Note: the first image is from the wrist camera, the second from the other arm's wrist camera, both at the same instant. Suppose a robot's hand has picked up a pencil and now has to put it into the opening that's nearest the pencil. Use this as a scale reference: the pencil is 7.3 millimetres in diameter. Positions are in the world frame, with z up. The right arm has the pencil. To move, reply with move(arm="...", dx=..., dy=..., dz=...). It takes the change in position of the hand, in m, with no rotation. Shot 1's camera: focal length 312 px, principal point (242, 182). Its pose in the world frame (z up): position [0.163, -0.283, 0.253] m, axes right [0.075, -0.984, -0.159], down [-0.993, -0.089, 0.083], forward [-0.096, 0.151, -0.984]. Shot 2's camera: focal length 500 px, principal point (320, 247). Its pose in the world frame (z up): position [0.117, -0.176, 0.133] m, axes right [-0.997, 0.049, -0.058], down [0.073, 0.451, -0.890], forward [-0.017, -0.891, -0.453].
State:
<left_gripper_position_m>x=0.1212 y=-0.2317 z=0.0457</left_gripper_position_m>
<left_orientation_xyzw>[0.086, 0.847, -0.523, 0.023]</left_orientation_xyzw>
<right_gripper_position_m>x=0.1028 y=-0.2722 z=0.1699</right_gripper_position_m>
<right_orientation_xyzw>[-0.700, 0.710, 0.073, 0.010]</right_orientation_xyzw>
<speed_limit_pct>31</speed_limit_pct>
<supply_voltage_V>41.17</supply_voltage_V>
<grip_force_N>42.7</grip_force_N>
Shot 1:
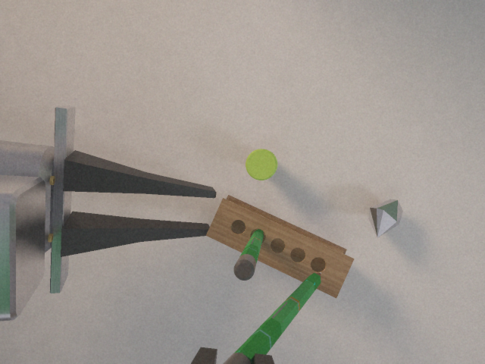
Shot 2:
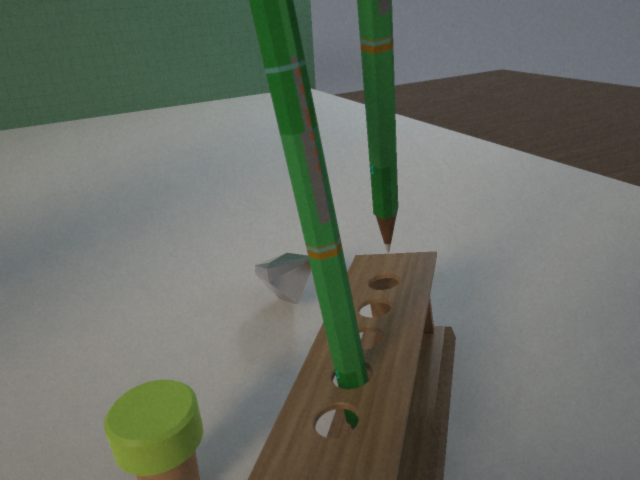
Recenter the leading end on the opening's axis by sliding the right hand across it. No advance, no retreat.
move(arm="right", dx=0.0027, dy=0.0002, dz=-0.0004)
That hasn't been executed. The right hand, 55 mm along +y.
move(arm="right", dx=0.0000, dy=0.0550, dz=0.0000)
